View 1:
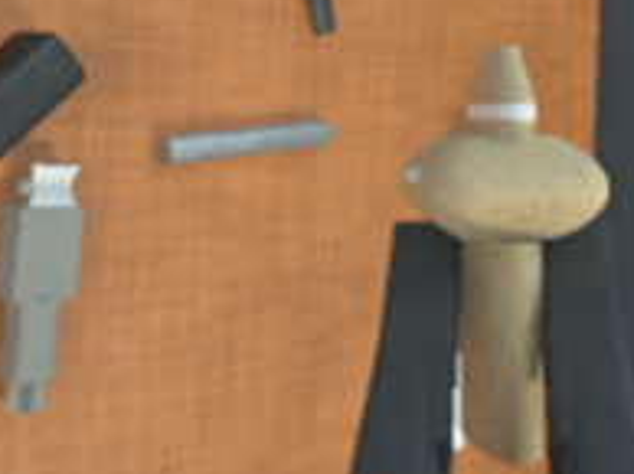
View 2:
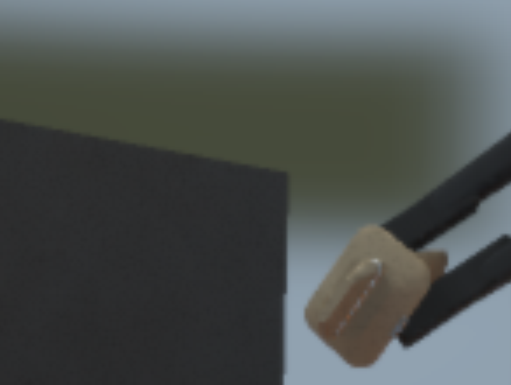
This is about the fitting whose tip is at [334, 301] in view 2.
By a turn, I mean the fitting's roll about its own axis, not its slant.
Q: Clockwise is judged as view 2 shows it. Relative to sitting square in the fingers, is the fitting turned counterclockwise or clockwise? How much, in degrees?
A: counterclockwise, 14°

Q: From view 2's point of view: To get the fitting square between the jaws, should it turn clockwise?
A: yes

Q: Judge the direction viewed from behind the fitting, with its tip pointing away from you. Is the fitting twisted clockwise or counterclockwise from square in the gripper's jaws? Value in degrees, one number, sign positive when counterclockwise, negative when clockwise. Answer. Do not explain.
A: -14
